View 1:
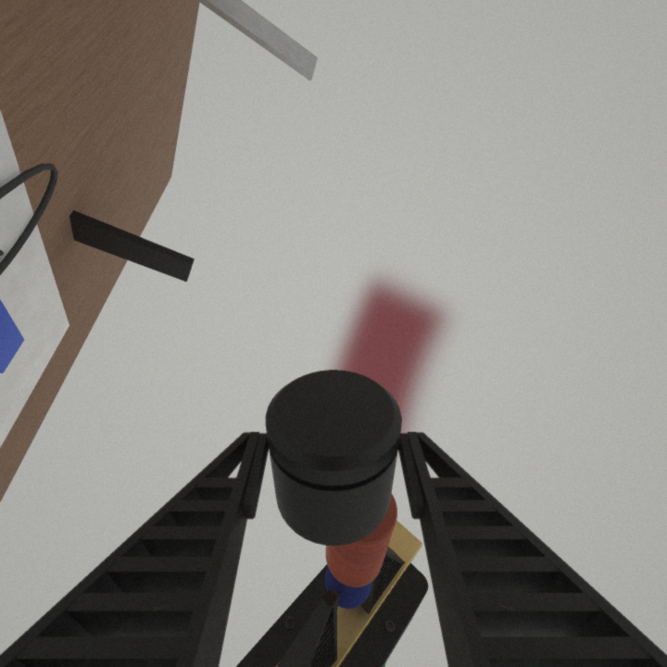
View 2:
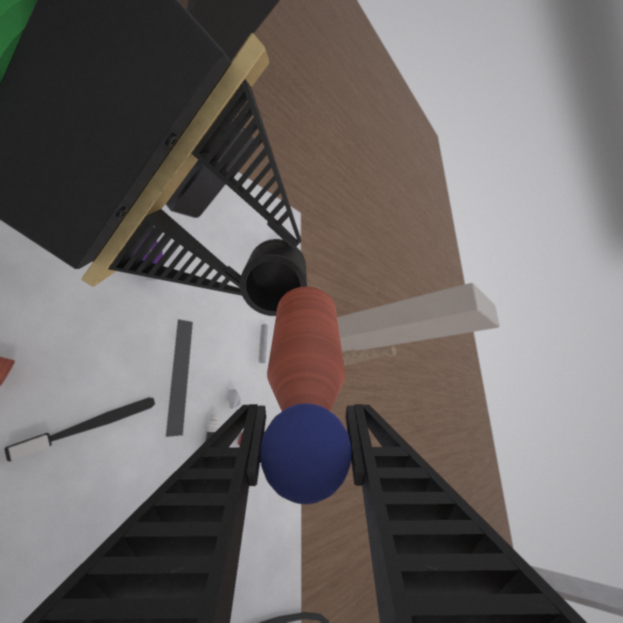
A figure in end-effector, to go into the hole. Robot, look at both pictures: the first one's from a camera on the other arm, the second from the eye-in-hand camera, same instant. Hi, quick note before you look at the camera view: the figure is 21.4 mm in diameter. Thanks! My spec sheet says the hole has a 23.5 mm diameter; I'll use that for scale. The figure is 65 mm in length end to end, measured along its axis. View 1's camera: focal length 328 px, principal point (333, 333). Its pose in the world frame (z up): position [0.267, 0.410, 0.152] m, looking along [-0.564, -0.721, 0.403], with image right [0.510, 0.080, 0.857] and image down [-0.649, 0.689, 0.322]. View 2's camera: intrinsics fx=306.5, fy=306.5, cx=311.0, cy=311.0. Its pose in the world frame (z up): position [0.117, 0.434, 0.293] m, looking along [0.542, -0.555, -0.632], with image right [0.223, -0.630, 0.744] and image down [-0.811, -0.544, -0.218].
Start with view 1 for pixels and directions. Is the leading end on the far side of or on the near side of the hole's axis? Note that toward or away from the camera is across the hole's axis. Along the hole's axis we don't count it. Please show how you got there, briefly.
View 1: leading end at (364, 504), hole at (333, 486)
View 2: leading end at (306, 312), hole at (273, 287)
Let g be the gap along the axis, d the offset away from view 1's camera, and s the offset to the right in view 1
s ≈ 9.1 mm
In view 1 it looks 5.4 mm out along the axis: 0.56 g - 0.82 d + 0.07 s = 5.4
In view 2 it looks 6.3 mm out along the axis: 0.4 g + 0.4 d - 0.83 s = 6.3
Solving: g = 24.0 mm, d = 10.6 mm
Final answer: Far side
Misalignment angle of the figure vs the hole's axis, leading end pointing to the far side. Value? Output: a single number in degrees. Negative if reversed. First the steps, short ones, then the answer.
Leading end at (364, 504)
50 mm back along its center line: (349, 573)
If it were straight, that would be at (358, 578)
The difference has a component of 4.8 px to the far side
At about 2.85 px/mm, that's 4.8 / 2.85 = 1.7 mm
Its tail end leans asin(1.7 / 50) = 2° that way, so its leading end points to the near side
Final answer: -2
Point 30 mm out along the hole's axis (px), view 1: (333, 547)
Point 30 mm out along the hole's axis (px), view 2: (266, 321)
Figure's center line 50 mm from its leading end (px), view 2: (305, 429)
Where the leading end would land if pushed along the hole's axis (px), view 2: (305, 286)
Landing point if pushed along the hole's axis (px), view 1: (368, 454)
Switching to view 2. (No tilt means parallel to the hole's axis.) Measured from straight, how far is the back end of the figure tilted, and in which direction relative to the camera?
4°, away from the camera
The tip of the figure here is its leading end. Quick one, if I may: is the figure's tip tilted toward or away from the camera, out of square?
Toward
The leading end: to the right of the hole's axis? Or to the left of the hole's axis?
Right
